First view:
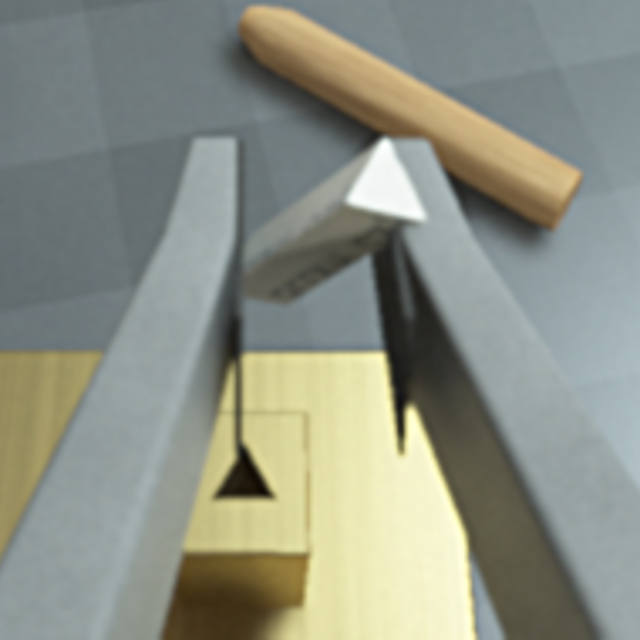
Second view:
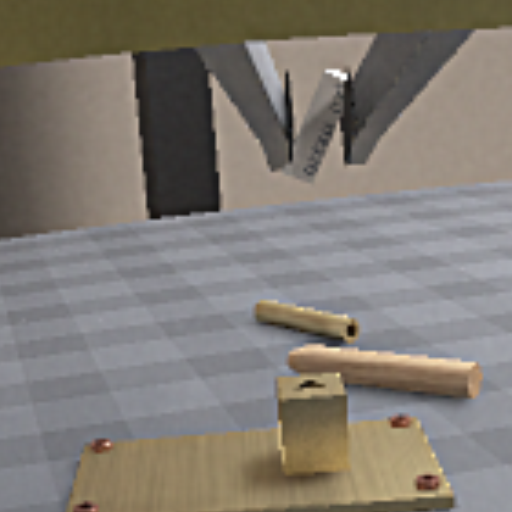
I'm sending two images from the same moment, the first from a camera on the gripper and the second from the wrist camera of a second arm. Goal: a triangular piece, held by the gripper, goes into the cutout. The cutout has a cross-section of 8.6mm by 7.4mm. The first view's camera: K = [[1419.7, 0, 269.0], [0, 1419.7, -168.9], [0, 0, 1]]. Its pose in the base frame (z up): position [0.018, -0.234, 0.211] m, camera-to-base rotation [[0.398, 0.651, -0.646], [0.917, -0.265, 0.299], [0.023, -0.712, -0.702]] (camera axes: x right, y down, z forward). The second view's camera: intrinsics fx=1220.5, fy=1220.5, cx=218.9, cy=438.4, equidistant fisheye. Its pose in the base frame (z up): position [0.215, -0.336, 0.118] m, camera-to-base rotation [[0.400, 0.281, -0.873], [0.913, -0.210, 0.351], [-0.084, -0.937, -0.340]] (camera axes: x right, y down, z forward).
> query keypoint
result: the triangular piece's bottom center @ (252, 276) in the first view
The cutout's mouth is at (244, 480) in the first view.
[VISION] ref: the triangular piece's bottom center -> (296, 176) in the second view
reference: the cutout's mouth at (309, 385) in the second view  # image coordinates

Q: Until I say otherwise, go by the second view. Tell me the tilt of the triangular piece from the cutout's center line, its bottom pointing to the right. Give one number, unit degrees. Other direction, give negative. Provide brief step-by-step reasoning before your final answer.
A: Bottom at (296, 176)
20 mm back along its center line: (327, 101)
If it were straight, that would be at (290, 93)
The difference has a component of 36.8 px to the right
At about 4.23 px/mm, that's 36.8 / 4.23 = 8.7 mm
Its back end leans asin(8.7 / 20) = 26° that way, so its bottom points to the left
=> -26
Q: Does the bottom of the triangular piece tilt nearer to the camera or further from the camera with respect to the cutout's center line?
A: further
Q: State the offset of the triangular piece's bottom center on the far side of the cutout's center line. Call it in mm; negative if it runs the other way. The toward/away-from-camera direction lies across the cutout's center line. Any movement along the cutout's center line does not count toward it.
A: 0.0
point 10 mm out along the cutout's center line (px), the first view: (245, 448)
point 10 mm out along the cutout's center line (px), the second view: (307, 346)
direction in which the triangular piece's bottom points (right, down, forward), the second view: [-0.35, 0.82, 0.45]
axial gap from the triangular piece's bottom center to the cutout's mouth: 52.8 mm
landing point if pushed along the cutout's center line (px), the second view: (310, 384)
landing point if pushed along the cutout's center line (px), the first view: (246, 480)
